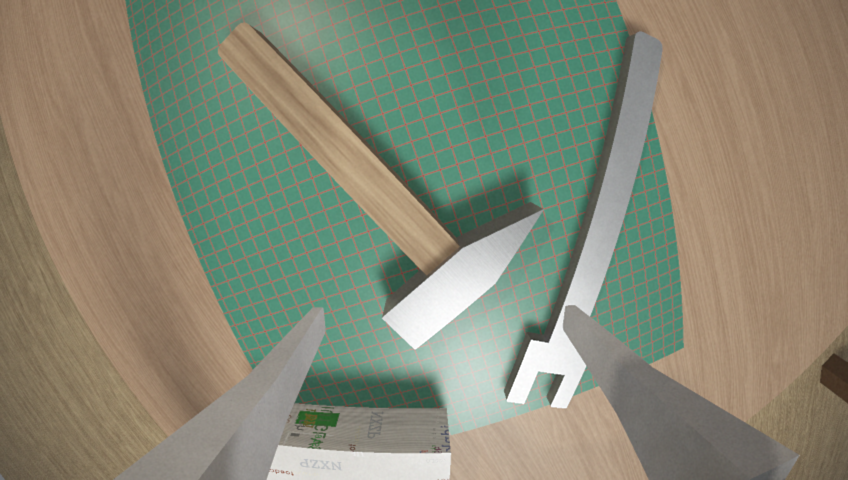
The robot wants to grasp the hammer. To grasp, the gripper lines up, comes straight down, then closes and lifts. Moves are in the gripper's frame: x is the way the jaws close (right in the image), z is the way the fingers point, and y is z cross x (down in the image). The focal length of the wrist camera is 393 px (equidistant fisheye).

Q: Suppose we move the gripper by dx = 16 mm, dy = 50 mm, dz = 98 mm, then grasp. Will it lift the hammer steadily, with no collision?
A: No.

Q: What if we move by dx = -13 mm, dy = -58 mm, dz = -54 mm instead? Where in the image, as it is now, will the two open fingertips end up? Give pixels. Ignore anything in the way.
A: (217, 202) and (607, 200)

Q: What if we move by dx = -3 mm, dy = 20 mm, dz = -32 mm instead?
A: (303, 401) and (574, 397)
